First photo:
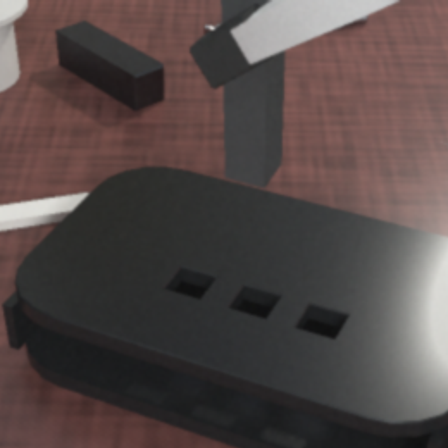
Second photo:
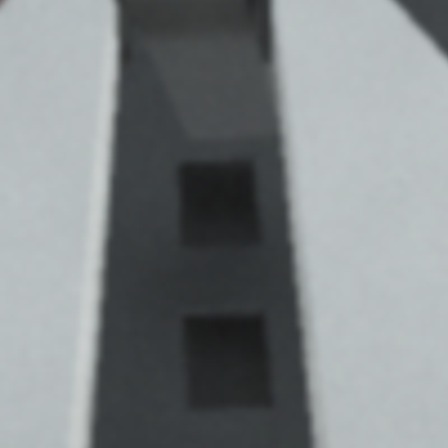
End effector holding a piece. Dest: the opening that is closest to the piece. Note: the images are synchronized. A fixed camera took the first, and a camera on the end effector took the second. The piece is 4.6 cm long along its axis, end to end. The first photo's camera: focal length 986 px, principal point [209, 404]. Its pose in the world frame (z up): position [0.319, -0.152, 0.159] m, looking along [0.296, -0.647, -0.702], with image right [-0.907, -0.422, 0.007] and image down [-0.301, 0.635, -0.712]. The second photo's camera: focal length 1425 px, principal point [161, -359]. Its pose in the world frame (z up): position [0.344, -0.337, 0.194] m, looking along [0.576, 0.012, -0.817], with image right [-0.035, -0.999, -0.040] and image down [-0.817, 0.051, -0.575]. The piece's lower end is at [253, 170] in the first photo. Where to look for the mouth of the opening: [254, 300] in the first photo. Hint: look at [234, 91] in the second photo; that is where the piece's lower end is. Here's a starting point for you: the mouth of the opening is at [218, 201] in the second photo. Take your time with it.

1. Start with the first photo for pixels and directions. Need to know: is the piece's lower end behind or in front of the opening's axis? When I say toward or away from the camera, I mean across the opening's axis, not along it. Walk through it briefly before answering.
The first photo: lower end at [253, 170], opening at [254, 300]
The second photo: lower end at [234, 91], opening at [218, 201]
Let g be the gap along the axis, d the offset away from the first photo's camera, and s the offset to the right in the first photo
s ≈ -1.8 mm
In the first photo it looks 30.3 mm out along the axis: 0.78 g + 0.62 d = 30.3
In the second photo it looks 2.1 mm across the axis (right is positive): 0.92 d + 0.4 s = 2.1
Solving: g = 36.4 mm, d = 3.1 mm
So: Behind

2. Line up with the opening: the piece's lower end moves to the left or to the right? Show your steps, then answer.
Lower end at [253, 170], opening at [254, 300]
Gap along the axis ≈ 36.4 mm
Pushed straight in, it lands at [248, 293]
Its miss has a component of 6.8 px to the left
Scale that way ≈ 3.86 px/mm
Offset = 6.8 / 3.86 = 1.8 mm
So: Right

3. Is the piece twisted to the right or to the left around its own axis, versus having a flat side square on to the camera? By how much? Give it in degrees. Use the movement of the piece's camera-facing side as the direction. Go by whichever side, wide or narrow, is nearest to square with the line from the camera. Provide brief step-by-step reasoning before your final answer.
Across its lower end, its midline runs from [234, 165] to [273, 176]
Square to the camera, that would run from [232, 170] to [275, 170]
So it's rolled about 24° to the left
So: Left, 24 deg

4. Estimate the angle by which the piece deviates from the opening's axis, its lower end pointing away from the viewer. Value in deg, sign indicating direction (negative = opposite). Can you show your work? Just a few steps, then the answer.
Lower end at [253, 170]
20 mm back along its center line: [253, 95]
If it were straight, that would be at [257, 91]
The difference has a component of 4.4 px toward the viewer
At about 2.18 px/mm, that's 4.4 / 2.18 = 2.0 mm
Its tail end leans asin(2.0 / 20) = 6° that way, so its lower end points away from the viewer
So: 6

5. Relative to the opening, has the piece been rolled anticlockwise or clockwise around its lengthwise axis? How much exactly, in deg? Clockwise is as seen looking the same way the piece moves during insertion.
Clockwise, 1 deg

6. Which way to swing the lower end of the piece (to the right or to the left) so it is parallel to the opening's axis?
Left

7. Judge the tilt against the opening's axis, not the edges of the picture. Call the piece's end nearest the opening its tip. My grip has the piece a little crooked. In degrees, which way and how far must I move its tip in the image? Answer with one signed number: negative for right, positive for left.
2°

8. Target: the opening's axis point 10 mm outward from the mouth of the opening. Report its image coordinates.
[256, 269]

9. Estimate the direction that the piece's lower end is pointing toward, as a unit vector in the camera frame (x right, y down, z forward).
[0.03, 0.64, 0.77]

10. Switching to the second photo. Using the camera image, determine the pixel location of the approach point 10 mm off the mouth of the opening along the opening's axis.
[218, 180]

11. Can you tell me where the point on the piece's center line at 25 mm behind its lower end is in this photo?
[207, 12]

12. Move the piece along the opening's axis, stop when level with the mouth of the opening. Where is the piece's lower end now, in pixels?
[233, 178]

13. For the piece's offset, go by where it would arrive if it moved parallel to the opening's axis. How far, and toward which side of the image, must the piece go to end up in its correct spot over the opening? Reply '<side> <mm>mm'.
left 2.0mm

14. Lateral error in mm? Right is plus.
2.0 mm
